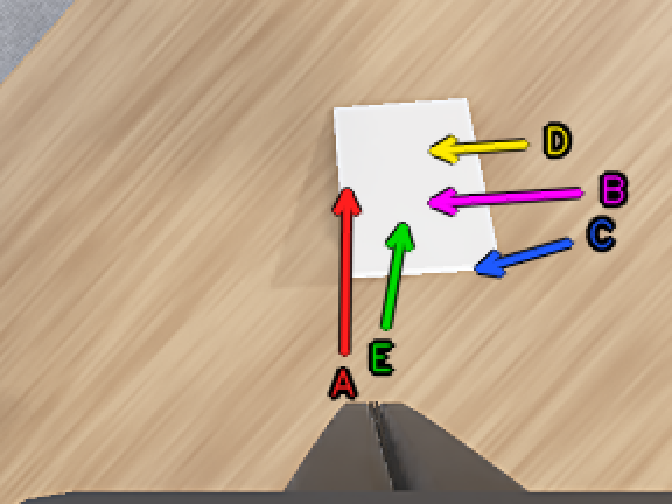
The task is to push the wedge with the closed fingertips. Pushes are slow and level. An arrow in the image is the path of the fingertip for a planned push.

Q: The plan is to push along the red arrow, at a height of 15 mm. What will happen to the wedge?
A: It slides, and turns clockwise by about 40° (seen from above).
